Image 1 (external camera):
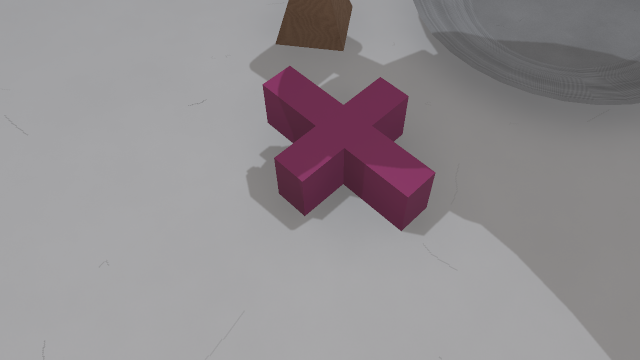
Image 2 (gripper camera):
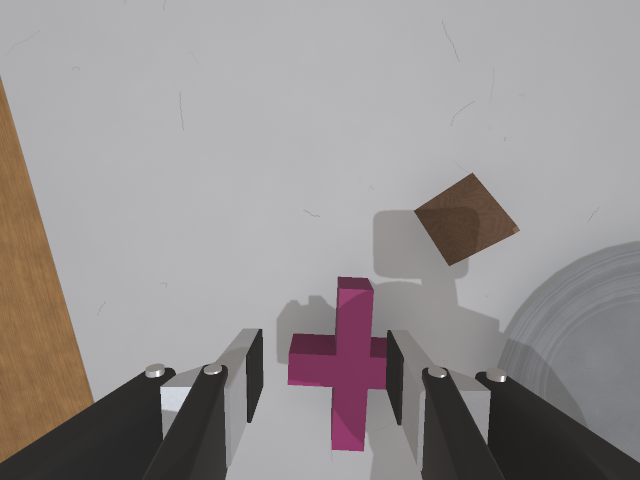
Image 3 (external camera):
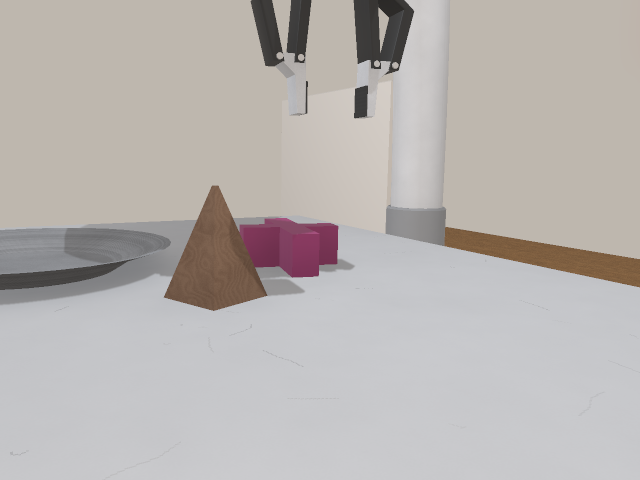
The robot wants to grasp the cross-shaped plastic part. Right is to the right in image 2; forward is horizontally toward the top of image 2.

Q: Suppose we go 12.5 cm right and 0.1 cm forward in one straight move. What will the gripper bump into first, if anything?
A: Nothing
